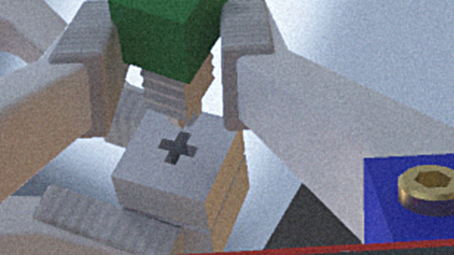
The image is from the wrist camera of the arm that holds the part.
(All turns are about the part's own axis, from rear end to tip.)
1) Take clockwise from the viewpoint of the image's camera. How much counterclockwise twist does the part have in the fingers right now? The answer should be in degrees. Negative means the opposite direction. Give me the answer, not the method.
-26
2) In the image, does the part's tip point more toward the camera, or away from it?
Away
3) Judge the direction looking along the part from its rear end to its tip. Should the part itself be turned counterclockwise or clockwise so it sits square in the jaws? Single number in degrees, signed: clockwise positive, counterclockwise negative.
-26
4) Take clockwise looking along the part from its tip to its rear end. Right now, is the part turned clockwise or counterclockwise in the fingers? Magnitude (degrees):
26° counterclockwise
